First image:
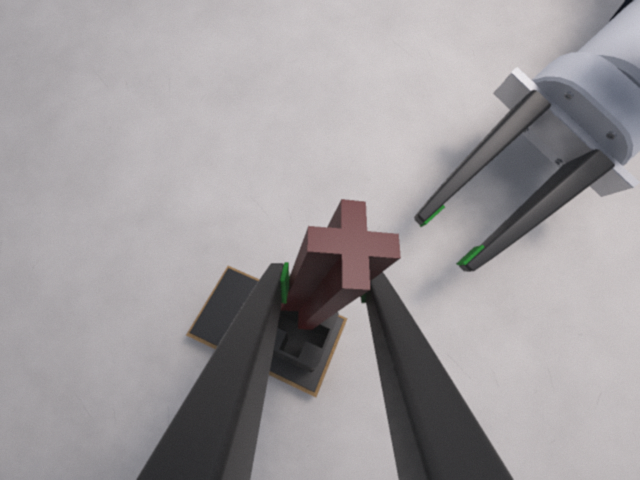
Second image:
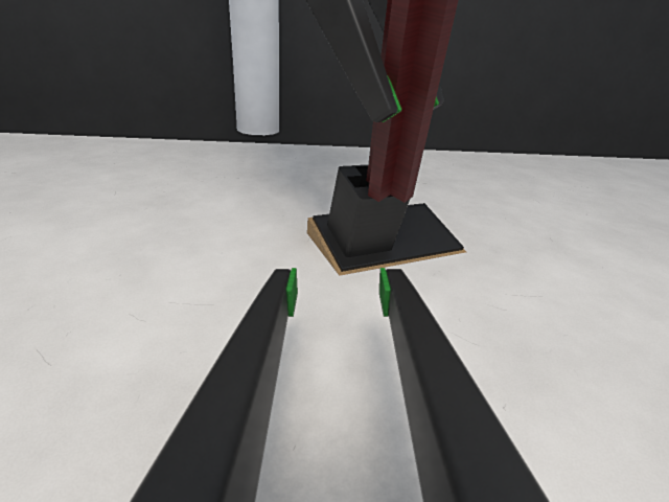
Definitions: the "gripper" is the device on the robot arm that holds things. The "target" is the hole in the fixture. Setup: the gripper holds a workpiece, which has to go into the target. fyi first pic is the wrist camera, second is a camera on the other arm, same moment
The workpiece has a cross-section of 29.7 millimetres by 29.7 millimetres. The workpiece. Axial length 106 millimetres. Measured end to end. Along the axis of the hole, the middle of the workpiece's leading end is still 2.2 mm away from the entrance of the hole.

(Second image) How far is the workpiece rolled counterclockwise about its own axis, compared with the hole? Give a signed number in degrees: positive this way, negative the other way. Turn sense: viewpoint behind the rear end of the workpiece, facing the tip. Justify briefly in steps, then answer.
Across its tip, its midline runs from (370,178) to (408,199)
Matched to the hole, that would run from (378,175) to (401,203)
So it's rolled about 23° counterclockwise
Final answer: 23
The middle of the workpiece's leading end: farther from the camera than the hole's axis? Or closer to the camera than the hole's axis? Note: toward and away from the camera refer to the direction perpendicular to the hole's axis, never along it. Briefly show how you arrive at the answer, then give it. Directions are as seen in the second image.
Tip at (389,188), hole at (374,180)
Gap along the axis ≈ 2.2 mm
Pushed straight in, it lands at (388,191)
Its miss has a component of 7.5 px closer to the camera
Scale that way ≈ 0.83 px/mm
Offset = 7.5 / 0.83 = 9.0 mm
Final answer: closer
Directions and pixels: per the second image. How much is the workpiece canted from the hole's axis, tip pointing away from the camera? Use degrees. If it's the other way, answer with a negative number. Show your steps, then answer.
Tip at (389,188)
50 mm back along its center line: (402,108)
If it were straight, that would be at (414,107)
The difference has a component of 2.7 px closer to the camera
At about 0.69 px/mm, that's 2.7 / 0.69 = 3.9 mm
Its rear end leans asin(3.9 / 50) = 4° that way, so its tip points farther from the camera
Final answer: 4
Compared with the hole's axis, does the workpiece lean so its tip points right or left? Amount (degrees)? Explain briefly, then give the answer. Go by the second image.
Tip at (389,188)
50 mm back along its center line: (402,108)
If it were straight, that would be at (414,107)
The difference has a component of 10.9 px left
At about 1.94 px/mm, that's 10.9 / 1.94 = 5.6 mm
Its rear end leans asin(5.6 / 50) = 6° that way, so its tip points right
Final answer: 6° right
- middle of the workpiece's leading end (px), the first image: (305,304)
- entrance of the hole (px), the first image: (300,327)
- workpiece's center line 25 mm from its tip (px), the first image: (312,296)
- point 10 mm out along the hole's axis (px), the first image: (300,323)
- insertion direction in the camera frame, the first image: [-0.07, 0.41, 0.91]
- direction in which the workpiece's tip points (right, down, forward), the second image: [-0.04, 0.70, 0.71]
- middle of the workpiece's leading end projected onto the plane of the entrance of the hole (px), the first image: (305,305)
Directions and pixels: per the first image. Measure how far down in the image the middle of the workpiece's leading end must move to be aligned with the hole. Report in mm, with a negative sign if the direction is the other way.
13.3
